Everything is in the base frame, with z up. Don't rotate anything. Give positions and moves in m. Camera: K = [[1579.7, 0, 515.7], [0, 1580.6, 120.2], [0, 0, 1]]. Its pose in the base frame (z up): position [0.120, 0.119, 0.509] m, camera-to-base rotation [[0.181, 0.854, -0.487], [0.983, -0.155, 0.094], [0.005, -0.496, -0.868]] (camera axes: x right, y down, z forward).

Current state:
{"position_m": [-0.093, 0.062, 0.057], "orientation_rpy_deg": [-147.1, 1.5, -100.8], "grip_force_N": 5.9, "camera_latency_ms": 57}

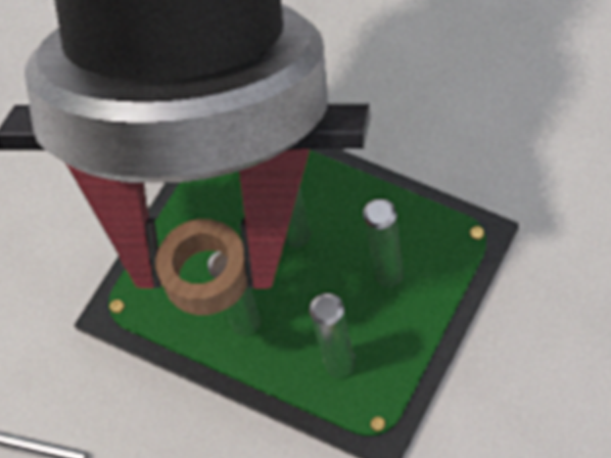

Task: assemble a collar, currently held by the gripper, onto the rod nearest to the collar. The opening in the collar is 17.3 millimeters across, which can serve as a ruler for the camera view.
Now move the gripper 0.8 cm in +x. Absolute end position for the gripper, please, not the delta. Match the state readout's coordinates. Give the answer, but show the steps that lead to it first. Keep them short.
Now at [-0.093, 0.062, 0.057]
Move by [0.008, 0.000, 0.000]
x: -0.093 + 0.008 = -0.085
y: 0.062 + 0.000 = 0.062
z: 0.057 + 0.000 = 0.057
Final answer: [-0.085, 0.062, 0.057]
